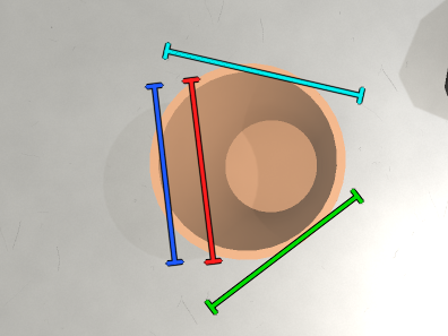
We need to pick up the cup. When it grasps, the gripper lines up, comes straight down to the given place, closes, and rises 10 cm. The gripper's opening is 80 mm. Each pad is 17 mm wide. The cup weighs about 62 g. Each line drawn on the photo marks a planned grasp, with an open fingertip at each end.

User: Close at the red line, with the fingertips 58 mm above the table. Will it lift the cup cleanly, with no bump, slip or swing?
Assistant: Yes.
